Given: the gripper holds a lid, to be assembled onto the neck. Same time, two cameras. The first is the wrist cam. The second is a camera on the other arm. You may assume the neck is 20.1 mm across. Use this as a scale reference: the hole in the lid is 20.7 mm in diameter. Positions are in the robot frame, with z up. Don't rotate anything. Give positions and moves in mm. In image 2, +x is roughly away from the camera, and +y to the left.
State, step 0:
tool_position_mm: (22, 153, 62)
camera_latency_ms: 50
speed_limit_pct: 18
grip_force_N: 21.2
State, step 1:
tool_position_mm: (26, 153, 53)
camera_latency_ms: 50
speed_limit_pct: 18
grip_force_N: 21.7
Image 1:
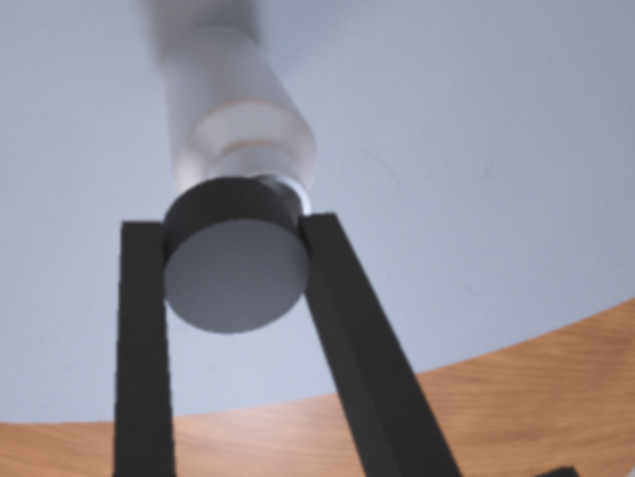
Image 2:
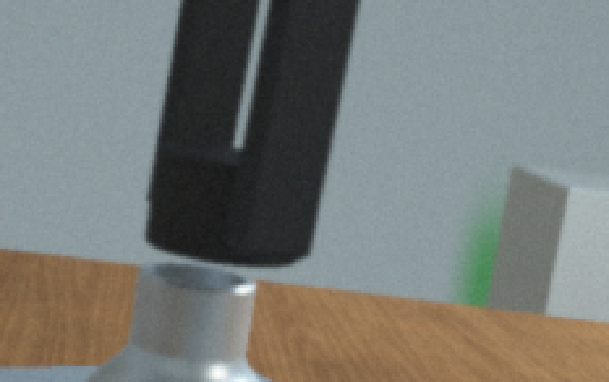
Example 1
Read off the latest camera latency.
50 ms
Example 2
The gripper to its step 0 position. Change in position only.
(-4, 0, 9)
